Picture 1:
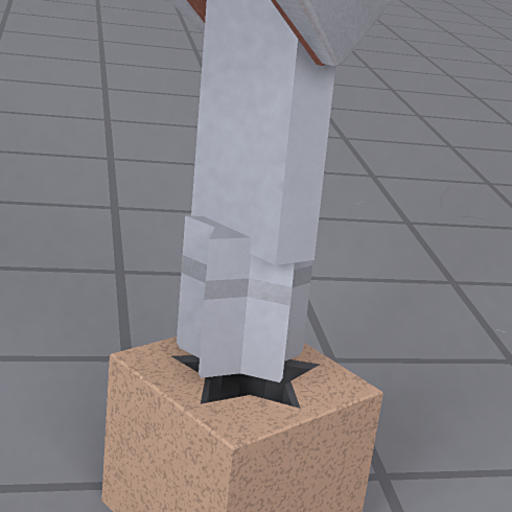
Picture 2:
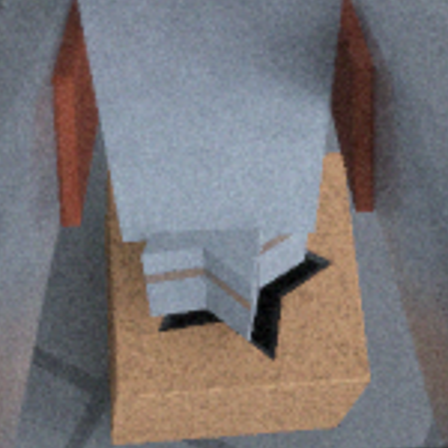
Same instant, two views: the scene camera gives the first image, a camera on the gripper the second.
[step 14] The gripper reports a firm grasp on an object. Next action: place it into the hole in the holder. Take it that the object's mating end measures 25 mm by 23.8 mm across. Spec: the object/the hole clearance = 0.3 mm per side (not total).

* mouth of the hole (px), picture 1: [247, 372]
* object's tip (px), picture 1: [240, 359]
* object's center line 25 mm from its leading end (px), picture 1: [251, 236]
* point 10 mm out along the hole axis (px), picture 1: [253, 326]
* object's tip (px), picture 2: [220, 266]
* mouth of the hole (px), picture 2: [235, 268]
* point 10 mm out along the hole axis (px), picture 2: [241, 248]
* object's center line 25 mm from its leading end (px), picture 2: [218, 204]
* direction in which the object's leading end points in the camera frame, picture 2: [-0.04, 0.55, 0.84]
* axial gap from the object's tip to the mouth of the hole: 2 mm
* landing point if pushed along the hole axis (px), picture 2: [219, 269]
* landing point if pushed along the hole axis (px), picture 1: [239, 366]

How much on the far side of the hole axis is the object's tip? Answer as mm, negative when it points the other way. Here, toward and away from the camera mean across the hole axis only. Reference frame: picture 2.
-1

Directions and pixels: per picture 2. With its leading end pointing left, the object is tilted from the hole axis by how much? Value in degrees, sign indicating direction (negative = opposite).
-5.9

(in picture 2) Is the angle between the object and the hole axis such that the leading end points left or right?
right

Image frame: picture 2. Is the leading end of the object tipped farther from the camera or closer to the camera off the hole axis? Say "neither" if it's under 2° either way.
neither

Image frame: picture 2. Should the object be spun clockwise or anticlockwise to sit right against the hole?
anticlockwise

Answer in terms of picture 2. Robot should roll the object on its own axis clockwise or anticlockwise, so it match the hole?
anticlockwise

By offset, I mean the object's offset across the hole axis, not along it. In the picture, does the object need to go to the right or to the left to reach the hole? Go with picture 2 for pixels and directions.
It needs to go to the right.

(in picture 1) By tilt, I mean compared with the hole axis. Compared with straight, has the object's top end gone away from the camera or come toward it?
Away

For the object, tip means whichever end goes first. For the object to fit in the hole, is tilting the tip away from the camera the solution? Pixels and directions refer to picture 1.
Yes
